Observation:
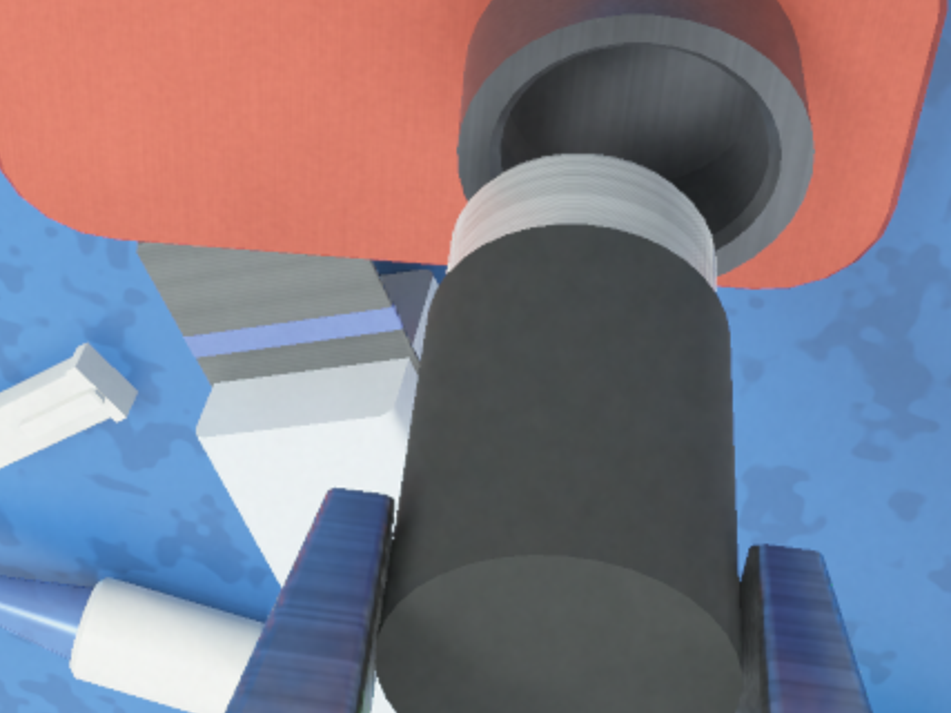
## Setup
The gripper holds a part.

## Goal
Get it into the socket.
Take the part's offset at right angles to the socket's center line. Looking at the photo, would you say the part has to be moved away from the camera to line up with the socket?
No
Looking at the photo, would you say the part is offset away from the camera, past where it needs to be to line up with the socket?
Yes
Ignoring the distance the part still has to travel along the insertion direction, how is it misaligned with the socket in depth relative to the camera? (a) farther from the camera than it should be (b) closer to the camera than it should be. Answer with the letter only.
a
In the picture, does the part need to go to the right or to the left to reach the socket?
It needs to go to the right.
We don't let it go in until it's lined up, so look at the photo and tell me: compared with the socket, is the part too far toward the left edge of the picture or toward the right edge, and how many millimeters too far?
Toward the left edge, 4.7 mm
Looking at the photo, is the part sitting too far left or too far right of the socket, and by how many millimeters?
Too far left, 4.7 mm
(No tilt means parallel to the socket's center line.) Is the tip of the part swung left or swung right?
It's swung right.
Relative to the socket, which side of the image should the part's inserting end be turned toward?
Left
